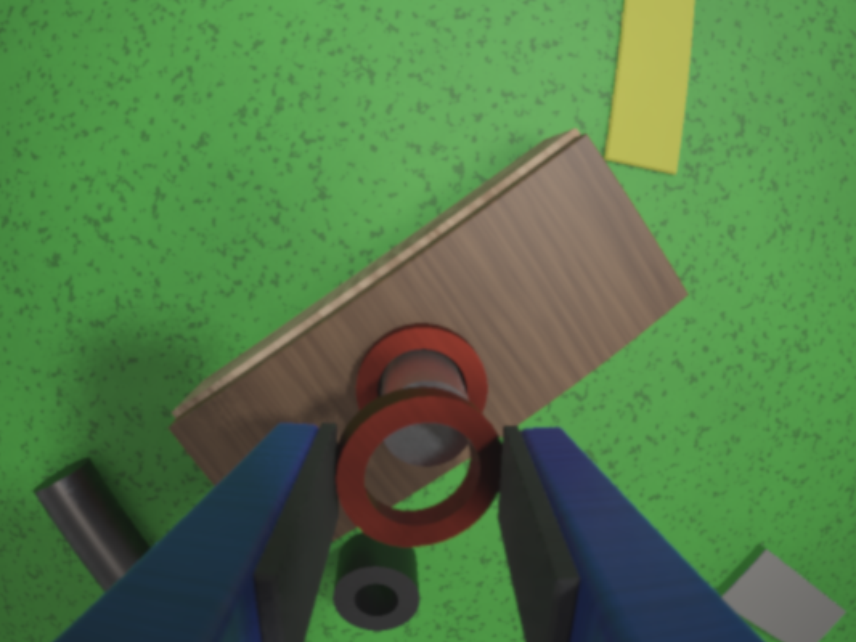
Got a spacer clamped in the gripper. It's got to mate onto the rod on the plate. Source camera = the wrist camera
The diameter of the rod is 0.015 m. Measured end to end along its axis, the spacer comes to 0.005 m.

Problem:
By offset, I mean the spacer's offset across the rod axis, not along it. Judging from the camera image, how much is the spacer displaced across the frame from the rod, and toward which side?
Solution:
2.6 mm toward the left

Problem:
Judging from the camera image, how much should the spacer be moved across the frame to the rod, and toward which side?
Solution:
2.6 mm toward the right

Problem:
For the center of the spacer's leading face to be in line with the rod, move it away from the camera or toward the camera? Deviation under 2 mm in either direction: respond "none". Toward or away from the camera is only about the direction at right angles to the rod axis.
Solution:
Toward

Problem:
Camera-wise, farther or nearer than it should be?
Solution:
Farther
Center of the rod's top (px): [427, 425]
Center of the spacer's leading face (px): [415, 461]
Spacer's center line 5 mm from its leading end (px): [423, 476]
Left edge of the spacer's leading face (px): [334, 476]
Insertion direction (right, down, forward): [-0.02, -0.01, 1.00]
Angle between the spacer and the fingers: 13°
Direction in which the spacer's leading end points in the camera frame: [-0.20, -0.01, 0.98]
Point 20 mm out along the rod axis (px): [436, 480]
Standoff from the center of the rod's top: 7.0 mm
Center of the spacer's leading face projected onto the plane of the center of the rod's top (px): [413, 443]
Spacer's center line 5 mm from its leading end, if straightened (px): [417, 476]
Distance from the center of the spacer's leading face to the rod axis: 4.0 mm
